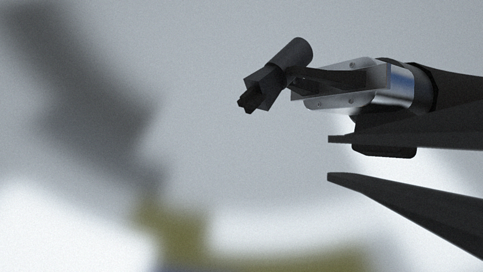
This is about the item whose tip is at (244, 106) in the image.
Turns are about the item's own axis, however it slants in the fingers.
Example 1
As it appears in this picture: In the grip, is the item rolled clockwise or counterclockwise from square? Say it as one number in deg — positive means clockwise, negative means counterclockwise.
20

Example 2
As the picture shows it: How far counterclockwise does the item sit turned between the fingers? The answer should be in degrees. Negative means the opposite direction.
-20

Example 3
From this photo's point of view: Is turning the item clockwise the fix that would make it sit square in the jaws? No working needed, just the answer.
no

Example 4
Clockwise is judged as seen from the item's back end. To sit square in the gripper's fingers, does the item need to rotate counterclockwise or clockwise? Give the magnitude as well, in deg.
20 deg clockwise
